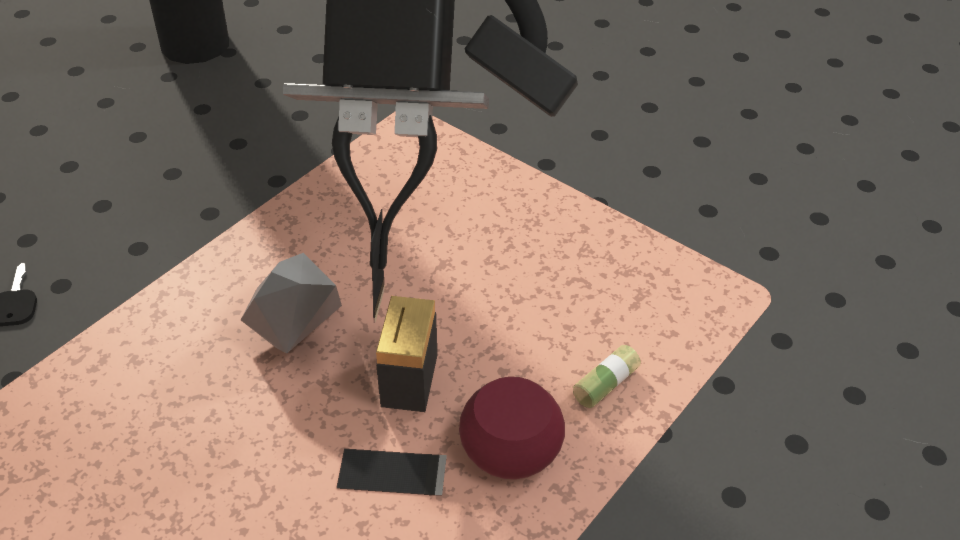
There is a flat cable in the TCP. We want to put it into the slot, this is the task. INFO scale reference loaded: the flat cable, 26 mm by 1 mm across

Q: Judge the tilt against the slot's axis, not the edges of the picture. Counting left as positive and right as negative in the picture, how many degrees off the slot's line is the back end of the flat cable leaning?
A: -3°
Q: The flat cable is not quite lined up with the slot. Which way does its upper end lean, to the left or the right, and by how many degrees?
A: To the right, 3°
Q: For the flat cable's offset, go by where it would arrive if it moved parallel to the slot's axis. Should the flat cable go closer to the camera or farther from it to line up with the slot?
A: Farther
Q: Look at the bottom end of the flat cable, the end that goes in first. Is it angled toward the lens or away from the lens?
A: toward
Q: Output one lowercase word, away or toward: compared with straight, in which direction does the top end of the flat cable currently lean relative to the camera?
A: away
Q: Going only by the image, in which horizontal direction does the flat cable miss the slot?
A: Leftward
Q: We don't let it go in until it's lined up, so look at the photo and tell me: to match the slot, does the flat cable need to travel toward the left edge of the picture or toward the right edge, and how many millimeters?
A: Toward the right edge, 10.2 mm
